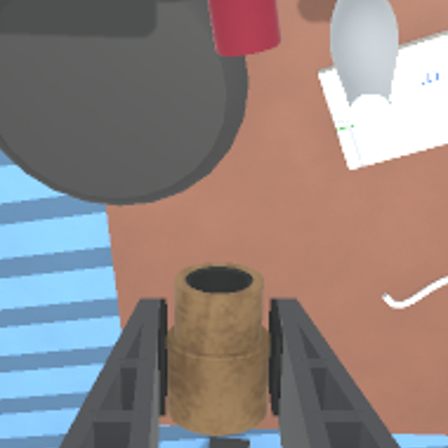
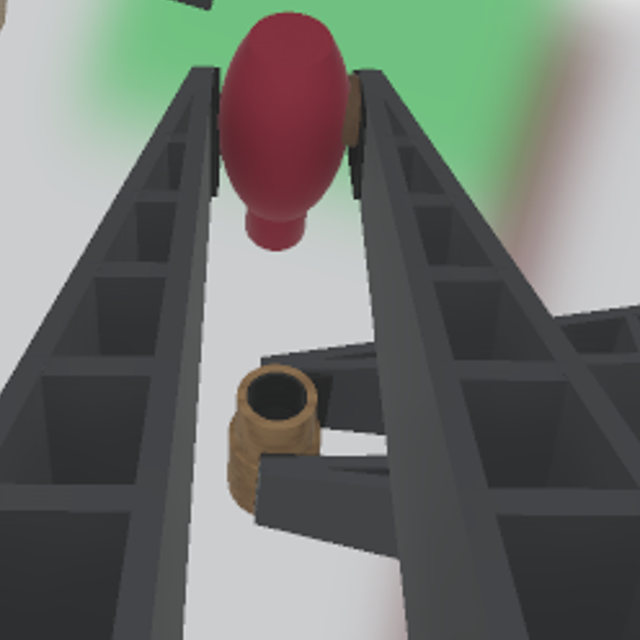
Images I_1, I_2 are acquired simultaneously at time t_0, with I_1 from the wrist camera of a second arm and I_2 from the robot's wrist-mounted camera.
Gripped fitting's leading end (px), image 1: [248, 47]
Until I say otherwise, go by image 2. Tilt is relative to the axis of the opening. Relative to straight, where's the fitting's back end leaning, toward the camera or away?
It's leaning toward the camera.
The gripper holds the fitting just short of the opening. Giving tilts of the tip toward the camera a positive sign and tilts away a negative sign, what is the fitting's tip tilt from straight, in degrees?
-10°
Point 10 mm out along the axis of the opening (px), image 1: [219, 224]
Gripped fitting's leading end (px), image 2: [275, 228]
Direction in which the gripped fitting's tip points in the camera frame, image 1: [0.17, 0.87, 0.45]
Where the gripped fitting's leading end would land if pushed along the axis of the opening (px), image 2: [268, 378]
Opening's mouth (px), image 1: [219, 279]
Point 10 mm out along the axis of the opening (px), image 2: [278, 360]
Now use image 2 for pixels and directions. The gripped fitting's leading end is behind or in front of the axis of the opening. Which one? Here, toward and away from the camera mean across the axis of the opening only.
Behind
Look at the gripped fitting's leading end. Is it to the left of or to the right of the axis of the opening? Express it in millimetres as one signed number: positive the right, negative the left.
-1.9
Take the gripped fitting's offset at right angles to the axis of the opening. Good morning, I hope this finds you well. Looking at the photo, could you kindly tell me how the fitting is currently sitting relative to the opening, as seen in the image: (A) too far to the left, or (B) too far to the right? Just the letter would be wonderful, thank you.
A
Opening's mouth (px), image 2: [276, 395]
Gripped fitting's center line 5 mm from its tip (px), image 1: [244, 15]
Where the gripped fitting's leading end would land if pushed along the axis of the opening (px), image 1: [242, 275]
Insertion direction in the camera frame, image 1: [0.00, 0.90, 0.44]
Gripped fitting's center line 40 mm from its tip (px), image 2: [289, 58]
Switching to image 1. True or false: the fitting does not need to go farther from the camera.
True
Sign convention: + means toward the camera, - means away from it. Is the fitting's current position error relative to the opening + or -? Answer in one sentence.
The error is -.
